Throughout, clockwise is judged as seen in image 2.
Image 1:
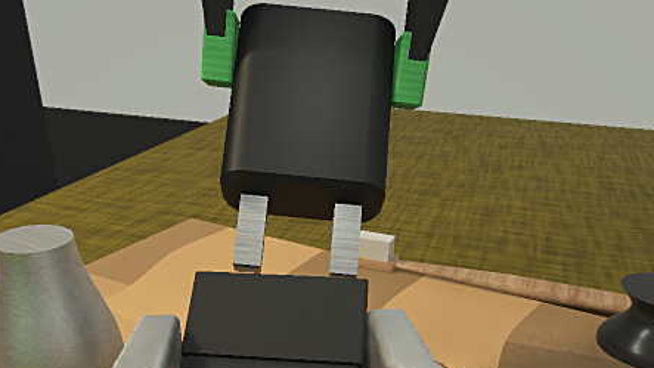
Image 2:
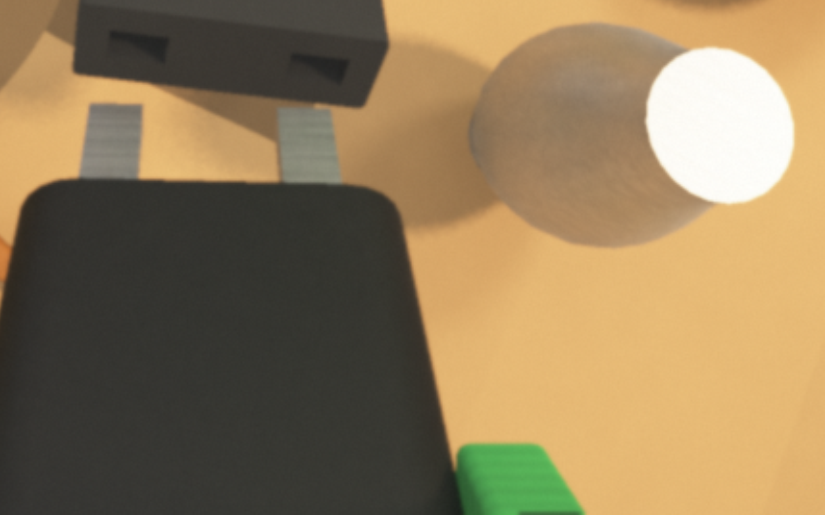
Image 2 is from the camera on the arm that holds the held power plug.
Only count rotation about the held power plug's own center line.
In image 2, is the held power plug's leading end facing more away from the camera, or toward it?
away

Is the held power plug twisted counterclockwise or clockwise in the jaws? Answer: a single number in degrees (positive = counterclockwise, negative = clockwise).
-1.8
